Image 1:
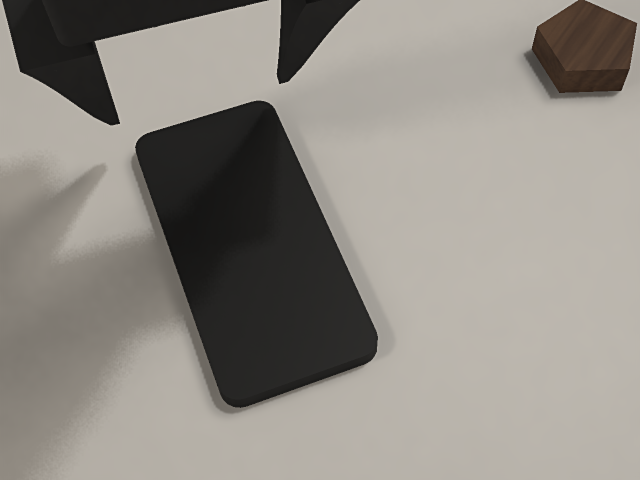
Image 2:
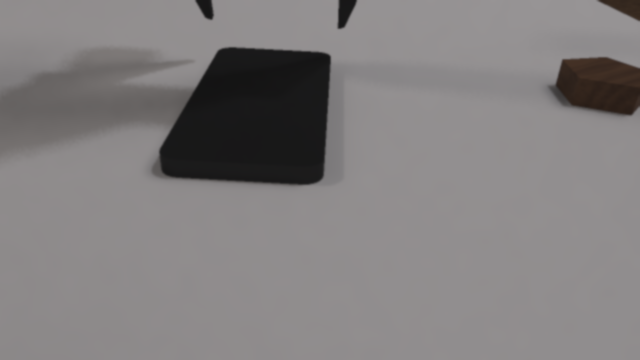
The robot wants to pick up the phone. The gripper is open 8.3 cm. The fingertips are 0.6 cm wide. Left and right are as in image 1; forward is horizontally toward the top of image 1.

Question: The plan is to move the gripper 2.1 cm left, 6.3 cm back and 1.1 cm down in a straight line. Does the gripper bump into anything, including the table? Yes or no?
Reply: No
